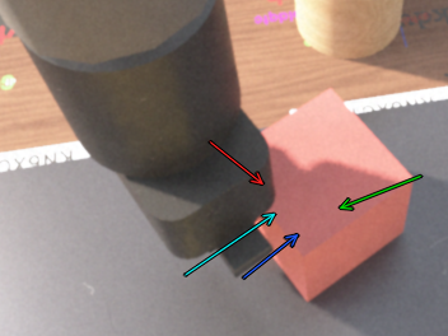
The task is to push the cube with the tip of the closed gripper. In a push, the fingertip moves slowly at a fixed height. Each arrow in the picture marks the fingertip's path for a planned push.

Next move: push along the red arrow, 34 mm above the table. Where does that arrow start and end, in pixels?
From (210, 142) to (262, 183)

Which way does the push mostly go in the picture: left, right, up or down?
right

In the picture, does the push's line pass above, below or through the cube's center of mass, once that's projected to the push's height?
Below it

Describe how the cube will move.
It slides, and turns counterclockwise by about 20° (seen from above).
